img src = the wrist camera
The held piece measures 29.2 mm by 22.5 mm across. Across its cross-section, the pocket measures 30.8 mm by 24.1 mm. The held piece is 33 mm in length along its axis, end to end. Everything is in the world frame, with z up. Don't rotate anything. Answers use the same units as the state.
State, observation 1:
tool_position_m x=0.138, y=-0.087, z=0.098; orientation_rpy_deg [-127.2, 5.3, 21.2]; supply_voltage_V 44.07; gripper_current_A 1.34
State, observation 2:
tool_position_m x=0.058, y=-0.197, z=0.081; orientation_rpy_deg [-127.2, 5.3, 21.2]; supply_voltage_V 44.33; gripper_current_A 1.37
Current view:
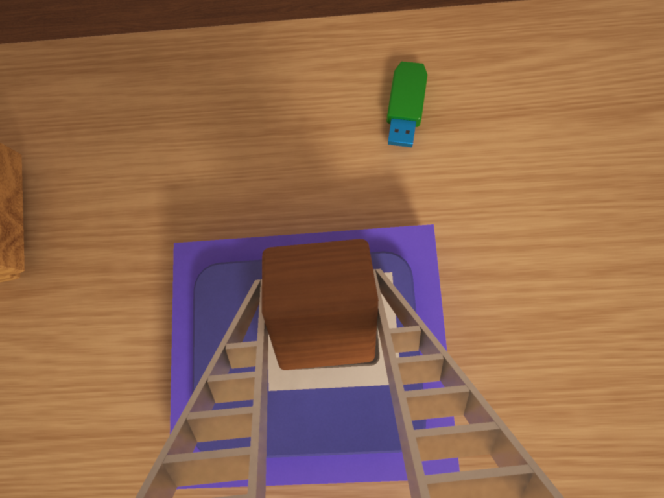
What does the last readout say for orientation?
[-127.2, 5.3, 21.2]

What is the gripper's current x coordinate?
0.058 m

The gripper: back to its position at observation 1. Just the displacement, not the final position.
x=0.080, y=0.110, z=0.017
